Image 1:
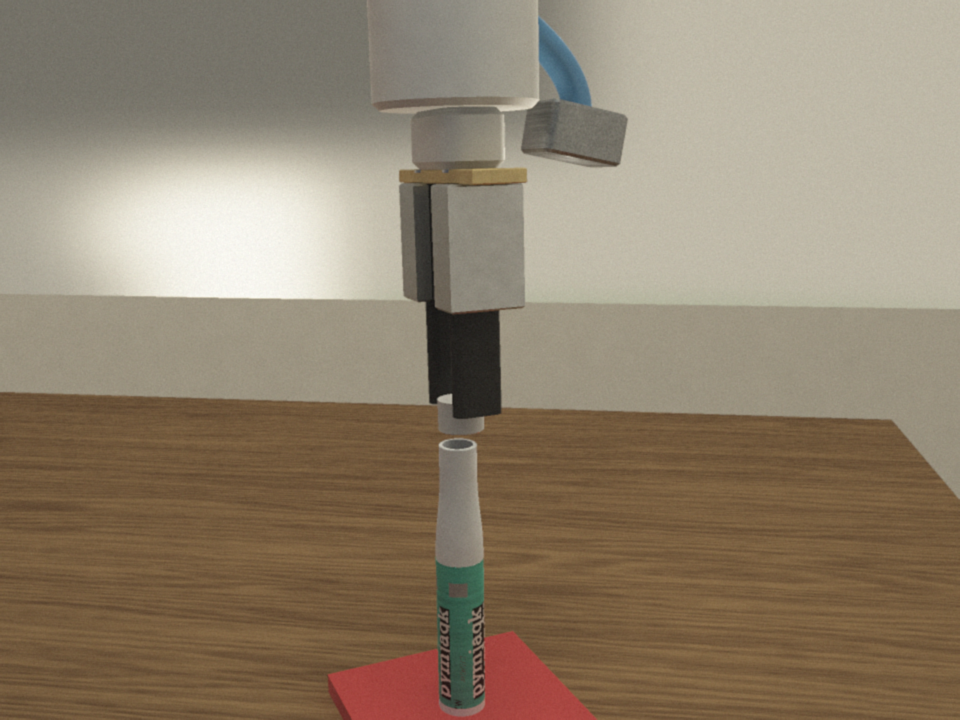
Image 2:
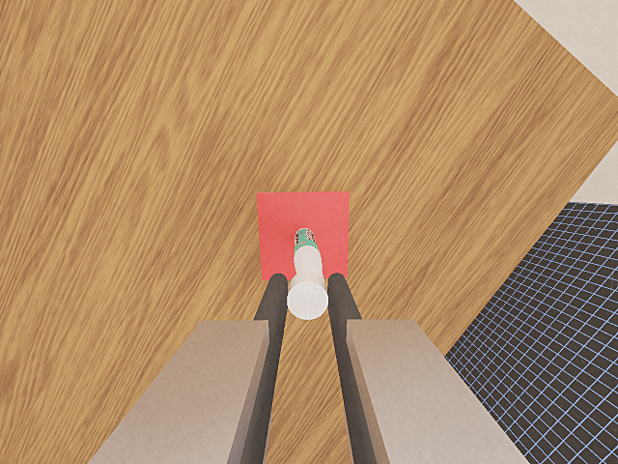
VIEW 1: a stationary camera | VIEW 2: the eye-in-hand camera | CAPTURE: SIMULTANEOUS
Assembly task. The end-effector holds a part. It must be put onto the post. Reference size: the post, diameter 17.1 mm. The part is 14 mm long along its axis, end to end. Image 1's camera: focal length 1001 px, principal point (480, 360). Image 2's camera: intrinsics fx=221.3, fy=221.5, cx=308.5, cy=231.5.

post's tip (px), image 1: (457, 444)
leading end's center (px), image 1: (461, 429)
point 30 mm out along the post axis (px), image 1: (456, 380)
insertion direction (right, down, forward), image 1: [0.01, 0.97, 0.24]
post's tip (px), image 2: (311, 288)
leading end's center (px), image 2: (307, 288)
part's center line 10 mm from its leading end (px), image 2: (307, 296)
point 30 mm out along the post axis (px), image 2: (316, 317)
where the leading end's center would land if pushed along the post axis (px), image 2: (307, 283)
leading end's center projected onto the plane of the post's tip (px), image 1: (461, 441)
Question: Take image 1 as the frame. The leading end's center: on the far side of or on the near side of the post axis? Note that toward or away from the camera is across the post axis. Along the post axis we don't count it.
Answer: far side
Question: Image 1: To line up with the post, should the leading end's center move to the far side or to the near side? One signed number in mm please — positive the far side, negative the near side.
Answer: -4
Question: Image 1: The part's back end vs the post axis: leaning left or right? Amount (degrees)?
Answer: left, 1 deg
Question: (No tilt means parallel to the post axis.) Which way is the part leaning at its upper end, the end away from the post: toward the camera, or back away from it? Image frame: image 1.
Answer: Back away from it
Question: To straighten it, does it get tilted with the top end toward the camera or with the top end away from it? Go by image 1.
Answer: Top toward
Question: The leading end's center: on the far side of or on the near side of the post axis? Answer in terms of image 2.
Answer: near side
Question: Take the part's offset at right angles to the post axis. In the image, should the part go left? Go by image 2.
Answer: No
